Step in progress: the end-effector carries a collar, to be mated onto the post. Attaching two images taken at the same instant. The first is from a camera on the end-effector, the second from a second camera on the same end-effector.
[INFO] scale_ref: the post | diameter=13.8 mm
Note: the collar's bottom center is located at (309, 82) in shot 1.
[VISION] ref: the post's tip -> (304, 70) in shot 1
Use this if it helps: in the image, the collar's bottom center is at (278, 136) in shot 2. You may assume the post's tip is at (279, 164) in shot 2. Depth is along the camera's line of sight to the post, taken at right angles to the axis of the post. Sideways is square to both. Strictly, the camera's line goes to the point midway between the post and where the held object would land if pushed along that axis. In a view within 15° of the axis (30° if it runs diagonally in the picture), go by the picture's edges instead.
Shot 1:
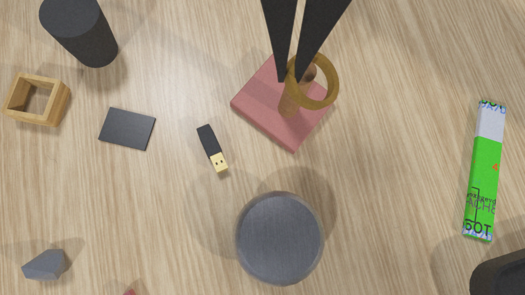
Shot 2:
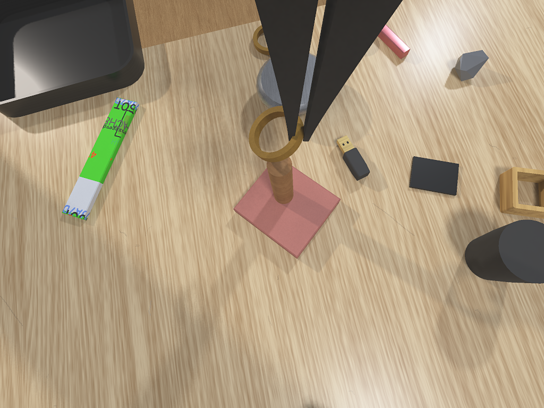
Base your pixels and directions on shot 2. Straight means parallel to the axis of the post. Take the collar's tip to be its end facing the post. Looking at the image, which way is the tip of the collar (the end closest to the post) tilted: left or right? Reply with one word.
right

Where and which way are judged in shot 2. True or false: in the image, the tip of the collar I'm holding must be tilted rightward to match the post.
False

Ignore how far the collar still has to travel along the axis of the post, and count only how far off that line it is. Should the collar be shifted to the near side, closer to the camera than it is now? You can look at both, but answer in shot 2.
Yes

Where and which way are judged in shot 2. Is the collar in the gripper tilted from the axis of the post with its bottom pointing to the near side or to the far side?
near side

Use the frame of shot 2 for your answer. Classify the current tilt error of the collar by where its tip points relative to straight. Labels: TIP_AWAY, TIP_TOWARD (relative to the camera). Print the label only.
TIP_TOWARD
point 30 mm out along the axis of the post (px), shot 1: (318, 37)
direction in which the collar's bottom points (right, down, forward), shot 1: [-0.45, 0.19, 0.87]
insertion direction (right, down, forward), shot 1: [-0.08, 0.25, 0.96]
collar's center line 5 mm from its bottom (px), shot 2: (273, 131)
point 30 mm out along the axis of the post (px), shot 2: (275, 138)
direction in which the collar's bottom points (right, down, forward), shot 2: [0.43, 0.27, 0.86]
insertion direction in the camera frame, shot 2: [0.07, 0.27, 0.96]
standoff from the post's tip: 9.9 mm
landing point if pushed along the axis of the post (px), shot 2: (279, 144)
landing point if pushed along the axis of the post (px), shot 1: (304, 90)

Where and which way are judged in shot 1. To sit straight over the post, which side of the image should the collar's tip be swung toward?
Right

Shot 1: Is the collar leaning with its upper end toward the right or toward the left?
Its upper end is leaning toward the right.
